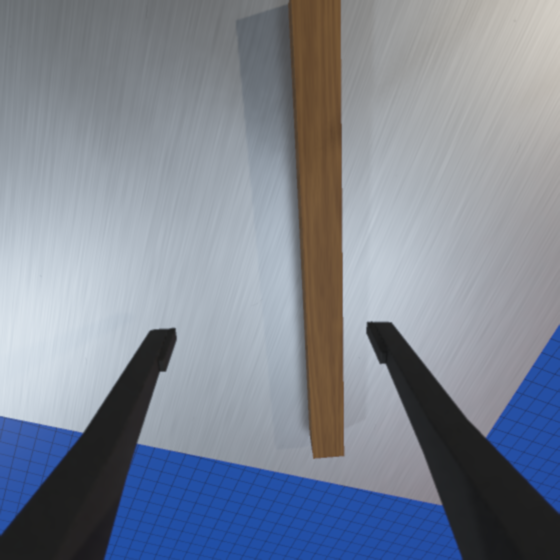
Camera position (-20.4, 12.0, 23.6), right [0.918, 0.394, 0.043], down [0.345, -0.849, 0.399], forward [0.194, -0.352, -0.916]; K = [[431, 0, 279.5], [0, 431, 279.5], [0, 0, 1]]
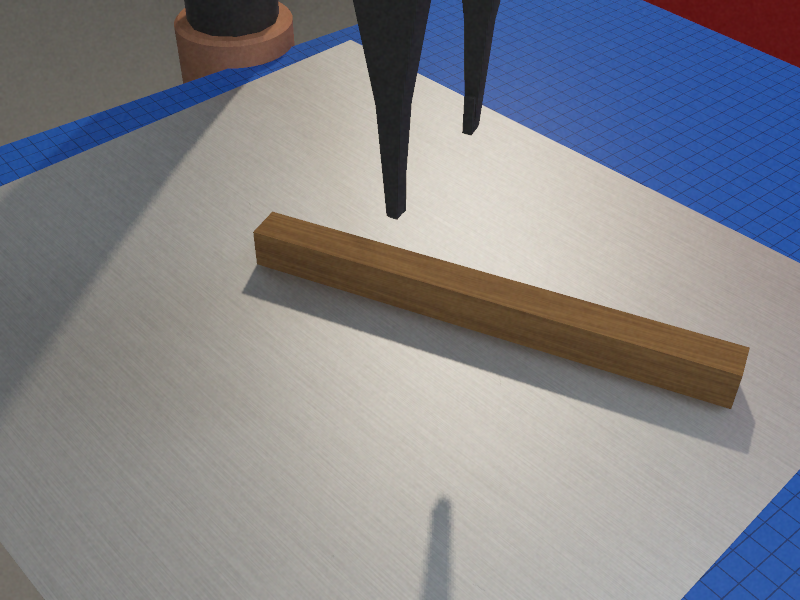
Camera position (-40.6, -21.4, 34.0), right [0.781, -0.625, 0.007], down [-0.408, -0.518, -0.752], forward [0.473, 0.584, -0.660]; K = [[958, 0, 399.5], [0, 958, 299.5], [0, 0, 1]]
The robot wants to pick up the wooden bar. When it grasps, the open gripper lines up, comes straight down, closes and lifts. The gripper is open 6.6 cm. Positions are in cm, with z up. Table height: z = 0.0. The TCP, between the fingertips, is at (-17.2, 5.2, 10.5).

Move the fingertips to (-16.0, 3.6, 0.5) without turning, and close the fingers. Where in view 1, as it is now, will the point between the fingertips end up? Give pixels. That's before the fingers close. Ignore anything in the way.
(275, 269)

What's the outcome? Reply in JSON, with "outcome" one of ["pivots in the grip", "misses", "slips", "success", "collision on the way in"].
{"outcome": "collision on the way in"}

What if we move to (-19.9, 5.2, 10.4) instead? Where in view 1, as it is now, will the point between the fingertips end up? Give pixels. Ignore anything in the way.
(197, 301)

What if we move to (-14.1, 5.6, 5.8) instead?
(333, 291)

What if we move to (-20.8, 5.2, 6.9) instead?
(187, 255)

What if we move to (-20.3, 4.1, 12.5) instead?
(164, 357)
